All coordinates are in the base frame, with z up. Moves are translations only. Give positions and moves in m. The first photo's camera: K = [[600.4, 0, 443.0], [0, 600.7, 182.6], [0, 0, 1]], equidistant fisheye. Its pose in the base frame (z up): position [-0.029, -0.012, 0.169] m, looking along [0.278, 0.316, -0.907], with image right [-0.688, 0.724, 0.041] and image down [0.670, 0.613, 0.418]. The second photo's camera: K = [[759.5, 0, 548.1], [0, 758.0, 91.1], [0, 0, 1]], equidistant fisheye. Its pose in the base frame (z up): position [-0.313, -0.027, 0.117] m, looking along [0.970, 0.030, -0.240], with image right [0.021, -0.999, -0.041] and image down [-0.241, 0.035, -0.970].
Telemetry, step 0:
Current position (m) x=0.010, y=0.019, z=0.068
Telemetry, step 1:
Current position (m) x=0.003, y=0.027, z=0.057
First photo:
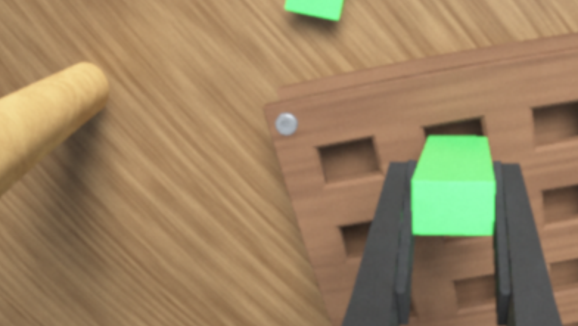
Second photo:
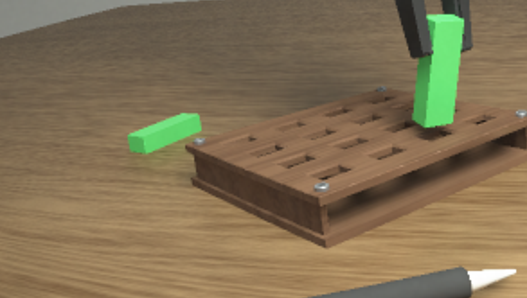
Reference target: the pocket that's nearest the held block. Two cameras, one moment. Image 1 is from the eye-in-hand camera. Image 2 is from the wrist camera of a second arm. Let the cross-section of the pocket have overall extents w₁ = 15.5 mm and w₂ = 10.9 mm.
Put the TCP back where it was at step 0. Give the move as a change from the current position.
x=0.007, y=-0.008, z=0.011
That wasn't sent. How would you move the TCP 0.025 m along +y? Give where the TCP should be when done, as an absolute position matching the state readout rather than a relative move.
x=0.003, y=0.052, z=0.057
